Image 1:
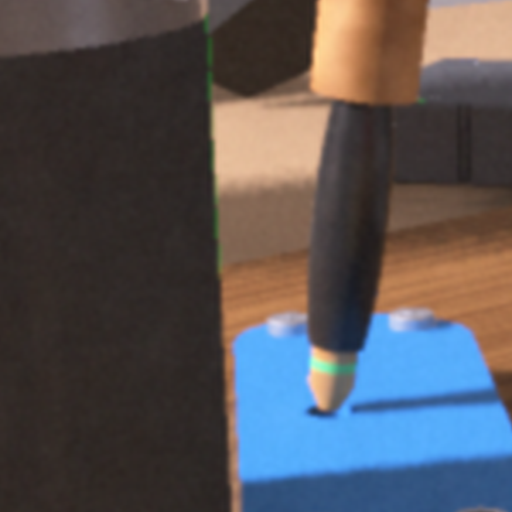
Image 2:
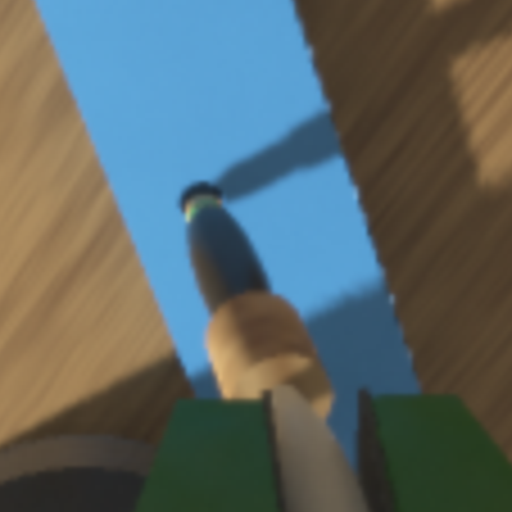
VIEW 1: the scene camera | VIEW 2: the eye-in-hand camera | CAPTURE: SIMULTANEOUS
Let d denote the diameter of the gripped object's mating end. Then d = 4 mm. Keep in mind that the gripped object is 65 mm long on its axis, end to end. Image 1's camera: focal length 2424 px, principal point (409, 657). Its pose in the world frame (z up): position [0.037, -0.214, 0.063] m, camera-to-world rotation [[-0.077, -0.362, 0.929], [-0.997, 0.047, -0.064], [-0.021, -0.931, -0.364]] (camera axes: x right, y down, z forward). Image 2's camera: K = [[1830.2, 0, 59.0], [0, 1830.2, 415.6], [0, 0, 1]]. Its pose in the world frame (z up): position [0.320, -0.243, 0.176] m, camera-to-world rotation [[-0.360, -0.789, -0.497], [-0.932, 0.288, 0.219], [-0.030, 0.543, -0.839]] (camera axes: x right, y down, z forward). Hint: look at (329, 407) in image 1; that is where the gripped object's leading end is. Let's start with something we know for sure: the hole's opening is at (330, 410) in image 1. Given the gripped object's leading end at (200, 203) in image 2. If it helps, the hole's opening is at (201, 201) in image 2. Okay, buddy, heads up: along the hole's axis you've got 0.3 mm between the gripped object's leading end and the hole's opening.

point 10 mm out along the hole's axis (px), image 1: (327, 296)
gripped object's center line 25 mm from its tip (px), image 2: (249, 323)
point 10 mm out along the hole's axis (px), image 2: (205, 247)
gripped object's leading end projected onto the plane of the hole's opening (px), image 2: (200, 202)
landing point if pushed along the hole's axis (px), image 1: (329, 410)
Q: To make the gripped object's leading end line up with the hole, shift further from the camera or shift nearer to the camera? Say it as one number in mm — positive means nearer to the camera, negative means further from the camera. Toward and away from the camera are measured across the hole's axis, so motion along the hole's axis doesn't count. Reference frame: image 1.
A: 0.0
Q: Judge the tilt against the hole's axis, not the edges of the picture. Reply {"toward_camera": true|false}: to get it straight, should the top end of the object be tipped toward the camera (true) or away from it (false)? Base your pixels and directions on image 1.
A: {"toward_camera": false}
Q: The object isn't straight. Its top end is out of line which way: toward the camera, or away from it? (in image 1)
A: toward
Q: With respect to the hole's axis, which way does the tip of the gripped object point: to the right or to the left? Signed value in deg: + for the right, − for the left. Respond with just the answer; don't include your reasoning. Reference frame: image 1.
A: -8
